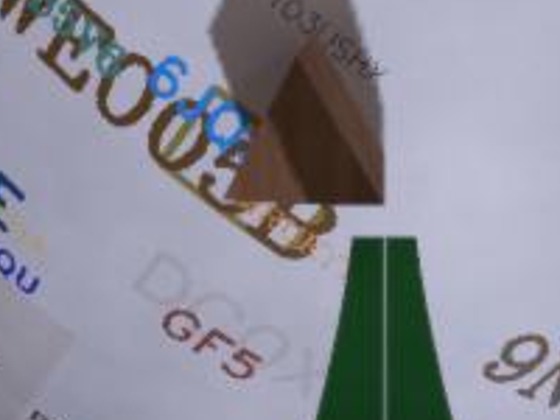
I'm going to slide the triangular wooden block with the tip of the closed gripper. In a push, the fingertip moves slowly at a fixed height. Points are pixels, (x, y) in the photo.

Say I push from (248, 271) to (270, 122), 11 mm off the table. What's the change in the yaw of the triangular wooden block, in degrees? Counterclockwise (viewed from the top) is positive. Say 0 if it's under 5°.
-36
